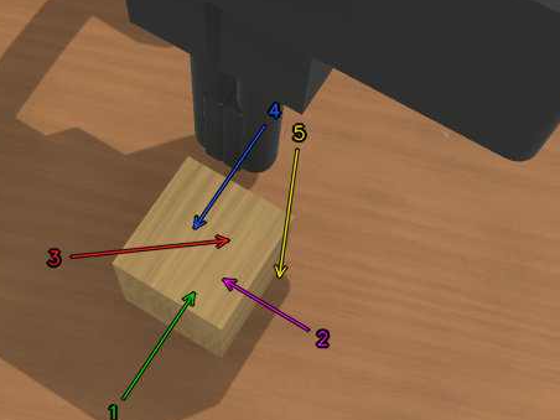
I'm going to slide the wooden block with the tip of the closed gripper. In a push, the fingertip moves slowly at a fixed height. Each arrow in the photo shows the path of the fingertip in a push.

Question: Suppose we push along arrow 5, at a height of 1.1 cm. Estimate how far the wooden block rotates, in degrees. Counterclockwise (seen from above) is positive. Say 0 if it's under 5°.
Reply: -35
